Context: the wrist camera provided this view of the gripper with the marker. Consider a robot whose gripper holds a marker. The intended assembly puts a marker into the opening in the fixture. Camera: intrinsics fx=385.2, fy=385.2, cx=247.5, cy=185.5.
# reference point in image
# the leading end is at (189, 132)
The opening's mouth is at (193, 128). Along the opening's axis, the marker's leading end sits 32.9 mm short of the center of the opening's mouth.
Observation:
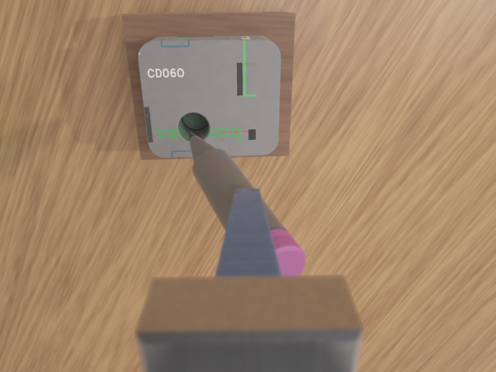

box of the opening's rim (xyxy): [178, 113, 209, 142]
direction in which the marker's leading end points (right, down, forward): [-0.39, -0.51, 0.77]
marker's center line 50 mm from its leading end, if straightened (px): (181, 169)
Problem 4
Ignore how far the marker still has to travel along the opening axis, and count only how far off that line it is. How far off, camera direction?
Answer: 7.1 mm too close to the camera.
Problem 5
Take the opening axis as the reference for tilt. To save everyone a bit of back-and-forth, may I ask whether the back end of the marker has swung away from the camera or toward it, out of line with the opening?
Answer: Away
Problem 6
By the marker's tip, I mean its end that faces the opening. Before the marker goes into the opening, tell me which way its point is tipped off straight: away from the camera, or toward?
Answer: Toward
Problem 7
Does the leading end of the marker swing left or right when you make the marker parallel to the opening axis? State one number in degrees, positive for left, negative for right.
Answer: -20
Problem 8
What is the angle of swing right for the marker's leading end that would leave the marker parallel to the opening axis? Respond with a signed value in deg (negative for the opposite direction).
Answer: 20
